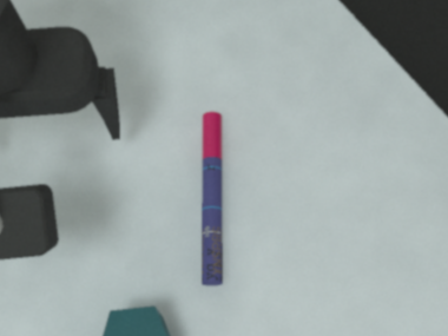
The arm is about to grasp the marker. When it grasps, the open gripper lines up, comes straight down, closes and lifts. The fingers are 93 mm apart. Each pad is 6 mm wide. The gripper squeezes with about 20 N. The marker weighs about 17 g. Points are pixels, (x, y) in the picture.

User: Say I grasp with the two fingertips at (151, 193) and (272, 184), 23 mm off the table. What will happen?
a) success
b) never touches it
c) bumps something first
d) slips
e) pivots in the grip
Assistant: b
